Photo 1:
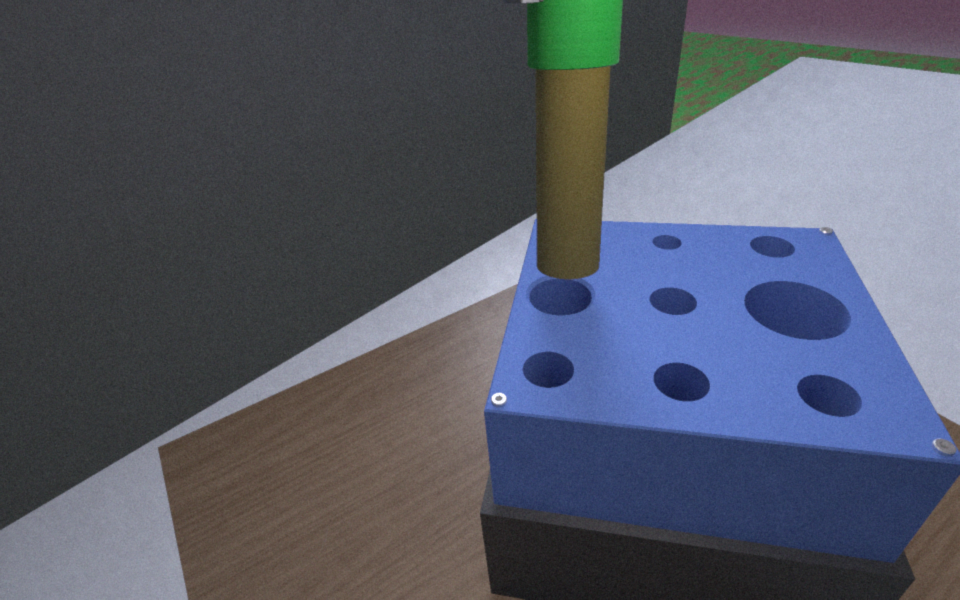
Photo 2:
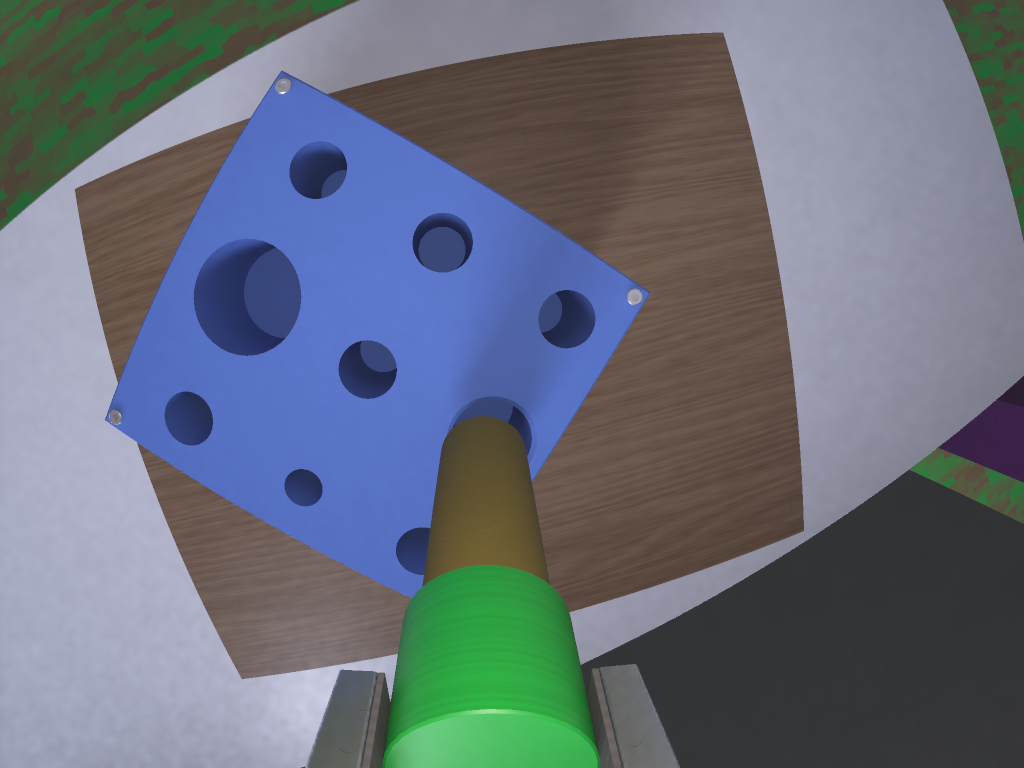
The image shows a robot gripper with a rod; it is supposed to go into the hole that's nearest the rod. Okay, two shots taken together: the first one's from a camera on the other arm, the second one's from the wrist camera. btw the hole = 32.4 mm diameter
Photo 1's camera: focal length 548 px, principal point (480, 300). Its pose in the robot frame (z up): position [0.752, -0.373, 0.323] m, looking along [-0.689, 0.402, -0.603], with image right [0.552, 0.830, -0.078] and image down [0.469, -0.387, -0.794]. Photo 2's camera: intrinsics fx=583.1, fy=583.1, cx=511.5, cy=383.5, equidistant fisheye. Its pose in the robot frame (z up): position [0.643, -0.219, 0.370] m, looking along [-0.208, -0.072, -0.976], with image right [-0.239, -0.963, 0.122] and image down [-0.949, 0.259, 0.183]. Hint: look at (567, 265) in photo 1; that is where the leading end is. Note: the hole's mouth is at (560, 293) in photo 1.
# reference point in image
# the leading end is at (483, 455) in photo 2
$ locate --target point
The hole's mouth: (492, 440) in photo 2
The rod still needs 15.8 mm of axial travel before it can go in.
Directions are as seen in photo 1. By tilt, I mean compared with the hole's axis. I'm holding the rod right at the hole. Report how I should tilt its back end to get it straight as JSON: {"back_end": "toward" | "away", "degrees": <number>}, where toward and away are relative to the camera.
{"back_end": "toward", "degrees": 9}
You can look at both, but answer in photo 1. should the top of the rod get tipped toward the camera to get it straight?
yes
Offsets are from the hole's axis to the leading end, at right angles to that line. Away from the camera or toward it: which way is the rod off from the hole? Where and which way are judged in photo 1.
away
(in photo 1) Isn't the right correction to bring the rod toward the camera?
Yes
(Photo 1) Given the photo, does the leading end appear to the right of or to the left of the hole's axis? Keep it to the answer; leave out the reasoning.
right
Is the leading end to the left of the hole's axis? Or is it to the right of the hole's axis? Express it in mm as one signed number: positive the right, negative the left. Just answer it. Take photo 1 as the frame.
3.5
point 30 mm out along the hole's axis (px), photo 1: (560, 244)
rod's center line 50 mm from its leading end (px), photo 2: (484, 528)
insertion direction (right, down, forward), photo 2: [-0.12, -0.18, 0.98]
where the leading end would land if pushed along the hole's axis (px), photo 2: (480, 443)
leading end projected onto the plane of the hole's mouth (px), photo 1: (567, 290)
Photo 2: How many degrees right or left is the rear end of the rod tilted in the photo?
6° left.
